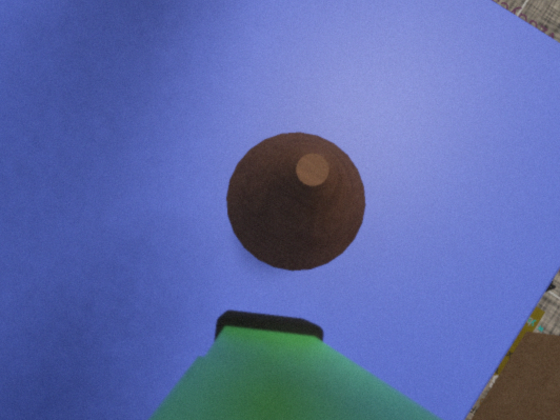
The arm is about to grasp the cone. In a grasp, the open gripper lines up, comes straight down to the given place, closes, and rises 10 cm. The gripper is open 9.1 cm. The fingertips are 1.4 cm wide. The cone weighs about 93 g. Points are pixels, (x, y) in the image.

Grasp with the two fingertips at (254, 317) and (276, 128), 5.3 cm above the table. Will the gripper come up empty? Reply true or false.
true
